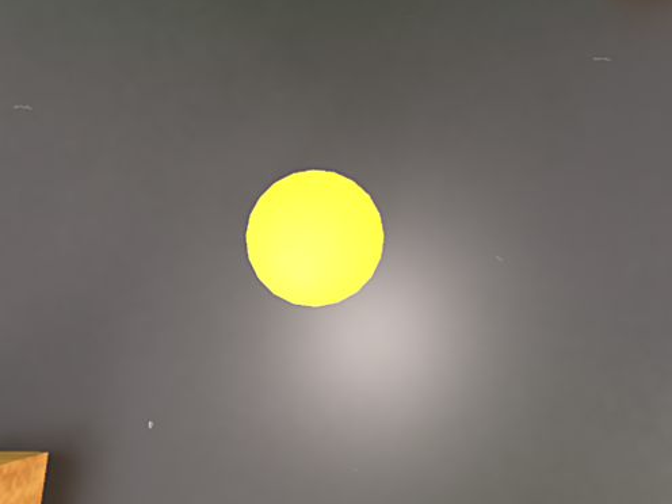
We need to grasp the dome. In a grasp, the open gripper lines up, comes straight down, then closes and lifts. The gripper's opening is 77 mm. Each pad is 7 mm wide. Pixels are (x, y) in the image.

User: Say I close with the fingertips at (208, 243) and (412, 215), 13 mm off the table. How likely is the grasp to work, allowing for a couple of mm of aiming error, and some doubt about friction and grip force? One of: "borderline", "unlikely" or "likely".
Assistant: borderline
